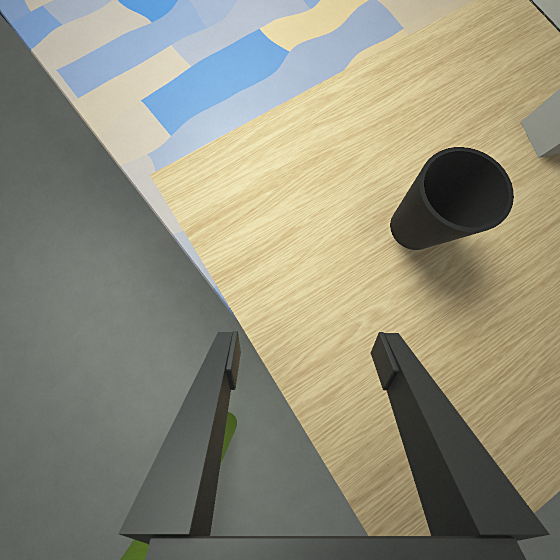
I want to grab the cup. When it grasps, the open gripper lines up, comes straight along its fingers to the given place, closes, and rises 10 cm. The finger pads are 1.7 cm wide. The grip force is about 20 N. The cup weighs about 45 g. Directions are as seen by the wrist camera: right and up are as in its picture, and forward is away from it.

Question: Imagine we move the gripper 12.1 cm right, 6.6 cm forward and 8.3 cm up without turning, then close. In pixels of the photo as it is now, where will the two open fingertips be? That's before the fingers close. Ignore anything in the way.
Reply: [409, 213] and [497, 214]

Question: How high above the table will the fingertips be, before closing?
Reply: 5.5 cm

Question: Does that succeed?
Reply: Yes
